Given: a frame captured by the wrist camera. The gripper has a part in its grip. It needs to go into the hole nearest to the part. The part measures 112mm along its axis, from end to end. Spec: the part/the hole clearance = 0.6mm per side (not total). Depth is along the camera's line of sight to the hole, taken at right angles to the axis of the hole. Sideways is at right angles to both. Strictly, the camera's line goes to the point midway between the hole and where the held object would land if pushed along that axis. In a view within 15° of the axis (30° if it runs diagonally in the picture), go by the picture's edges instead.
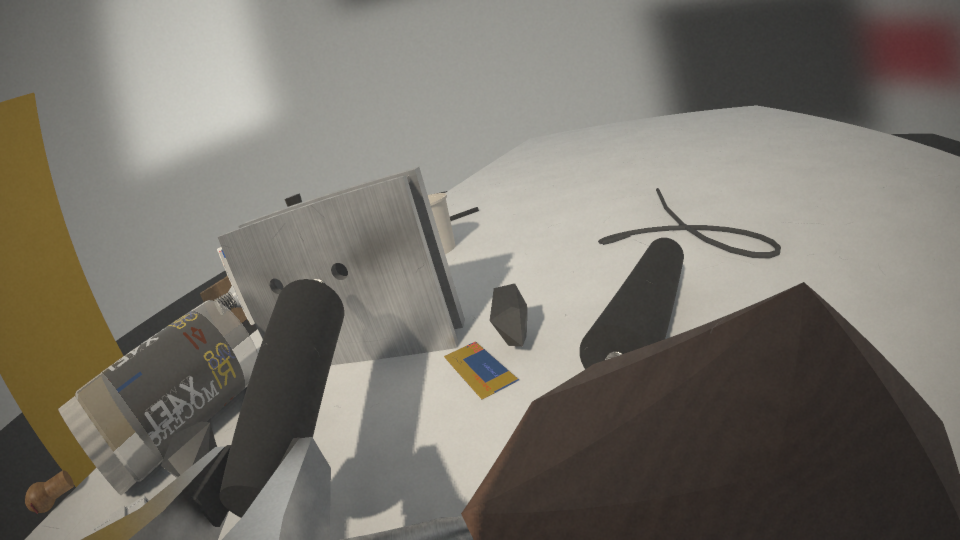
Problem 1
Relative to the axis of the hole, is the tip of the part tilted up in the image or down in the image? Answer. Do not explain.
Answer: up
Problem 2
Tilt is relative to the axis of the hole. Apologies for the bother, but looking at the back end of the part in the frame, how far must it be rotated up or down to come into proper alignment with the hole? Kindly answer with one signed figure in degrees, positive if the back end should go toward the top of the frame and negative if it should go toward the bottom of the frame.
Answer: +13.8°
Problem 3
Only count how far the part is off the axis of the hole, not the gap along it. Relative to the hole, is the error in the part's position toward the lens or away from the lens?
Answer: Away from the lens
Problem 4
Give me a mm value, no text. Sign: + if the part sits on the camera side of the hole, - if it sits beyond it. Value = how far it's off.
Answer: -2.8
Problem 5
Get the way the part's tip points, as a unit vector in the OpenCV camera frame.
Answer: [-0.16, -0.46, 0.87]
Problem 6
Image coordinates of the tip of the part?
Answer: x=318, y=285
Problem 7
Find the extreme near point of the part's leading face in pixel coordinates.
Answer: x=323, y=280
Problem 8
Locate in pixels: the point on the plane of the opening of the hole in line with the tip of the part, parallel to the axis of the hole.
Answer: x=333, y=271
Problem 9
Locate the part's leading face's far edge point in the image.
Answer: x=313, y=291
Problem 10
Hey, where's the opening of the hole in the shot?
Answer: x=339, y=271
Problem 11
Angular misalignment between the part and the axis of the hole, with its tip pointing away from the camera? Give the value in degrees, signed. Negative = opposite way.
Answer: 8.1
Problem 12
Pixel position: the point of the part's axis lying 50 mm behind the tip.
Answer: x=295, y=355
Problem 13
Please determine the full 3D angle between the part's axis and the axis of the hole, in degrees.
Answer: 16.0 deg
